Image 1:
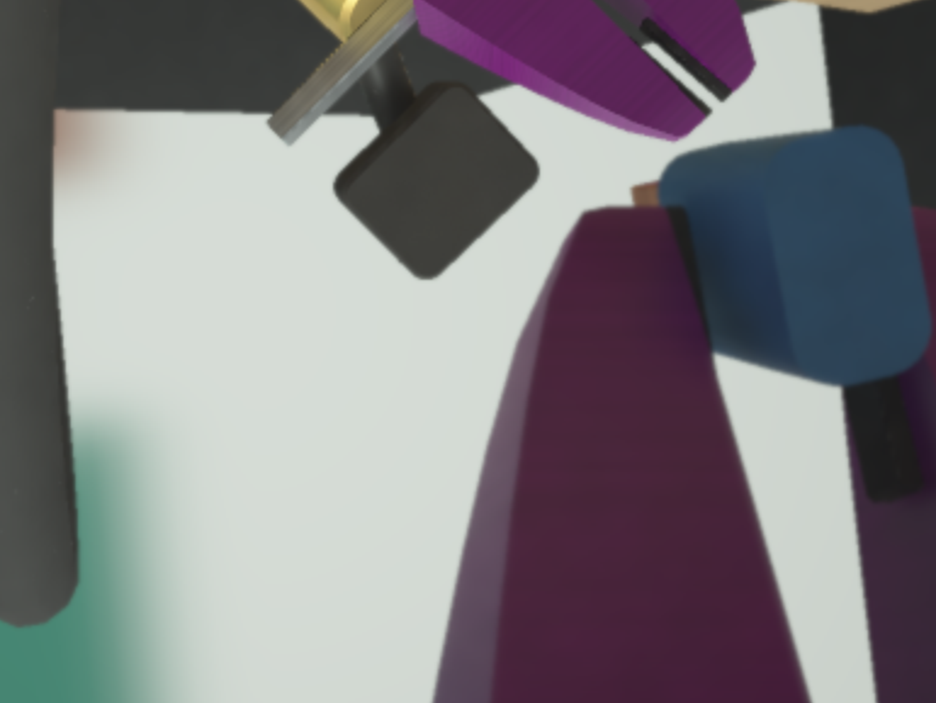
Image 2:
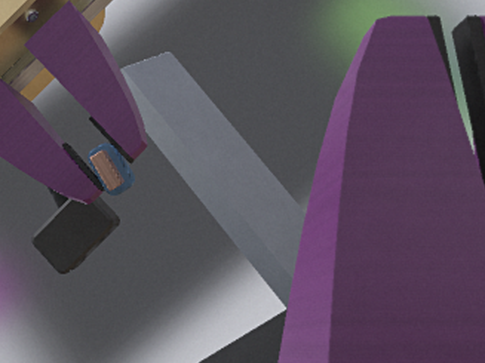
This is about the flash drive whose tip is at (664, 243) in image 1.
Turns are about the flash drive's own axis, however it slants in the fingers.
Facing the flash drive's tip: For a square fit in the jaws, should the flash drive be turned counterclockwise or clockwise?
counterclockwise

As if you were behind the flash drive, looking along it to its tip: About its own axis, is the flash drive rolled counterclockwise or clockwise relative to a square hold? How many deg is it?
13° counterclockwise

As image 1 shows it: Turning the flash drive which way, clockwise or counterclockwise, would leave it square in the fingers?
clockwise

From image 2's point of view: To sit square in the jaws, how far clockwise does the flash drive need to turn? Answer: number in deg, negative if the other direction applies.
-13

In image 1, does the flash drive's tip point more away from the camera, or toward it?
away
